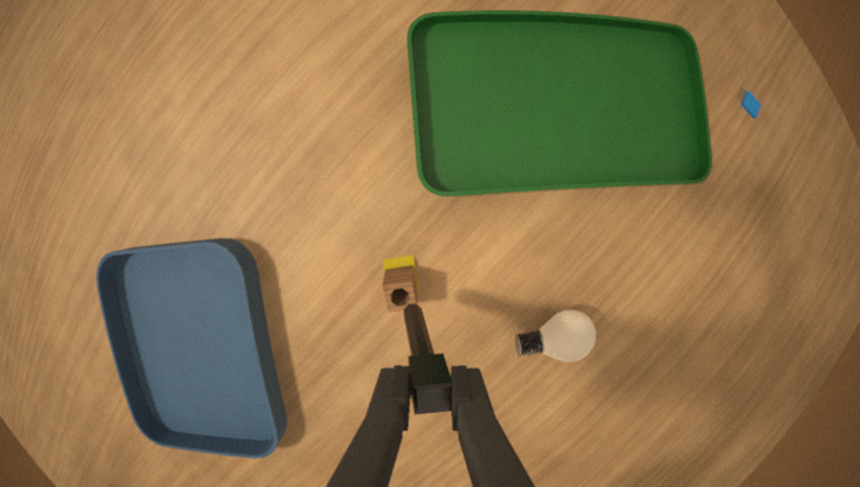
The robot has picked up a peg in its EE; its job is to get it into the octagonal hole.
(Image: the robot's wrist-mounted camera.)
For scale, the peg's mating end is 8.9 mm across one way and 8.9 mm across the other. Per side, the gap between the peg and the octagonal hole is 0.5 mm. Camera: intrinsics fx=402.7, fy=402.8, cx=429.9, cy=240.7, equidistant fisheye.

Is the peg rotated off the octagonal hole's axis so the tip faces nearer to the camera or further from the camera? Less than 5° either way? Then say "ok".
ok
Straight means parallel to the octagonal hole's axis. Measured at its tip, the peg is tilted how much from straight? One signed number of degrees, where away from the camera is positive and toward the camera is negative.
-2°
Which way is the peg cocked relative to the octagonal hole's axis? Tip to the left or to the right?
left
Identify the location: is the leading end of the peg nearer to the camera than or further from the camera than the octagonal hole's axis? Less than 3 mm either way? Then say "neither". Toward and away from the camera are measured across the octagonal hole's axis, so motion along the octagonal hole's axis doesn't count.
neither
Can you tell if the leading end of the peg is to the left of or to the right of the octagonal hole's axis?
right
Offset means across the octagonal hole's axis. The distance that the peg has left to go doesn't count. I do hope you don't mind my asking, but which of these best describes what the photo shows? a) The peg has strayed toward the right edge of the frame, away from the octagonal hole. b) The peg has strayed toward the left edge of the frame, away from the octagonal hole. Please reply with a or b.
a
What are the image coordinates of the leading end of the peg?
[412, 311]
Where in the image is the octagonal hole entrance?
[399, 297]
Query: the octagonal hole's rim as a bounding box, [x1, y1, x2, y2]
[390, 288, 409, 306]
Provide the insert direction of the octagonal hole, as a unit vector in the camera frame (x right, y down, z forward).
[-0.03, -0.28, 0.96]
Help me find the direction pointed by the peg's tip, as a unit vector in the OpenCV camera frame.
[-0.15, -0.32, 0.93]
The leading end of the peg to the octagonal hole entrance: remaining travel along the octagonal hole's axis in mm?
14.0 mm
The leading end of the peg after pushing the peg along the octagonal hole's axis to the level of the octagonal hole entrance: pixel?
[412, 300]
